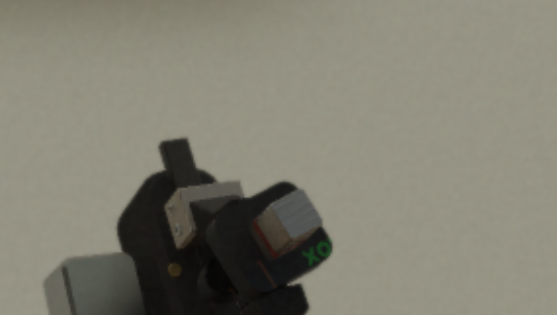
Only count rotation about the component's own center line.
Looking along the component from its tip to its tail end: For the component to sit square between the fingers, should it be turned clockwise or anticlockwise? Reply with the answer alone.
clockwise
